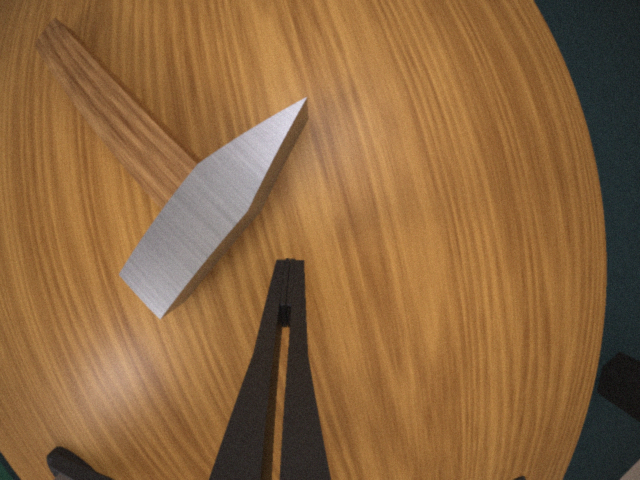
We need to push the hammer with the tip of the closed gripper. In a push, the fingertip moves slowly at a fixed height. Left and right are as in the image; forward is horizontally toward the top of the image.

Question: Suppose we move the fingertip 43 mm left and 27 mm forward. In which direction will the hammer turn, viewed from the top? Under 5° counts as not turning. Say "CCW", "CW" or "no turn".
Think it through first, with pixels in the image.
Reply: The push goes from (291, 269) to (198, 209).
In the image, it goes mostly left.
The center of mass is at (189, 202). Projected to the push's height, it's at (180, 202).
The push's line passes through the center of mass.
Pushing left, through the center of mass, slides it with almost no turn.
Answer: no turn

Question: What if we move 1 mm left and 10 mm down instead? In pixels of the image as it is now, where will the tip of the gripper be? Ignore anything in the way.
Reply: (290, 265)

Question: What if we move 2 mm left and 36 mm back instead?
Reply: (289, 344)

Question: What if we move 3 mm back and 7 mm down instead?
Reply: (292, 272)

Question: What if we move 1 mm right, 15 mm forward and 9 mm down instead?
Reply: (294, 234)
